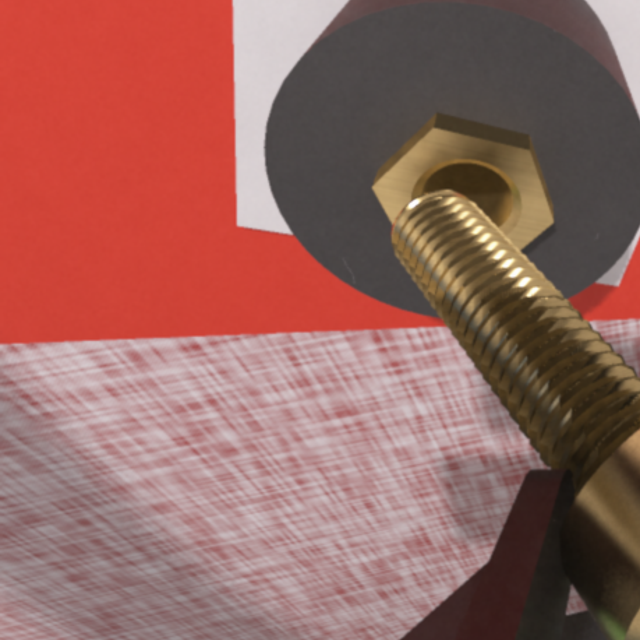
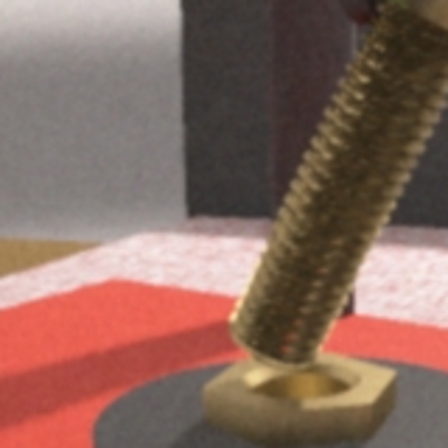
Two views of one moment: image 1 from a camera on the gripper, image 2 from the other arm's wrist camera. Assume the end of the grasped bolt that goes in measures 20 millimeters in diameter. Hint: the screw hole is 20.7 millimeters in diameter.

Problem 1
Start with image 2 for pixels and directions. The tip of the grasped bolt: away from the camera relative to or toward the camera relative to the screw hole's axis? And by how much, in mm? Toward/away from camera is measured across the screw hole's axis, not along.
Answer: Away, 2.9 mm
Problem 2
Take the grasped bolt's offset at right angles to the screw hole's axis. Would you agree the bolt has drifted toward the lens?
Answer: No
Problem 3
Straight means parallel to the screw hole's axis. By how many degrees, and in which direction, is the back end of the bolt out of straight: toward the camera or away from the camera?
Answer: 16°, toward the camera
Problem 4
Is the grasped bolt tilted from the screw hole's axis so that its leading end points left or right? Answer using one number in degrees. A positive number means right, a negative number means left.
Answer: -24
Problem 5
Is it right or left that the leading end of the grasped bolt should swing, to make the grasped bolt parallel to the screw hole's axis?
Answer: Right
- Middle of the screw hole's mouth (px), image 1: (467, 205)
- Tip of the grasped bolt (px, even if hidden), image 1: (435, 227)
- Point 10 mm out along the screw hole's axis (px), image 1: (464, 230)
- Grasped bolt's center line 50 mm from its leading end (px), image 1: (552, 369)
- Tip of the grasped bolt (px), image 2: (271, 343)
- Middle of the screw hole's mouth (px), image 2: (301, 379)
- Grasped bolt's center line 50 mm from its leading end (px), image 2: (373, 132)
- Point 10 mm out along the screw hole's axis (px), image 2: (300, 333)
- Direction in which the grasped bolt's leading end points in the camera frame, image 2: [-0.41, 0.81, 0.43]
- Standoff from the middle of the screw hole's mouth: 7.2 mm
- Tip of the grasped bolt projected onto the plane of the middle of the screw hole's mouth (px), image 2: (272, 376)
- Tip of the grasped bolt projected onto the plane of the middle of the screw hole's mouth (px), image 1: (438, 209)
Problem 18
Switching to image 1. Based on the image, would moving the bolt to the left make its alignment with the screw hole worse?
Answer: Yes
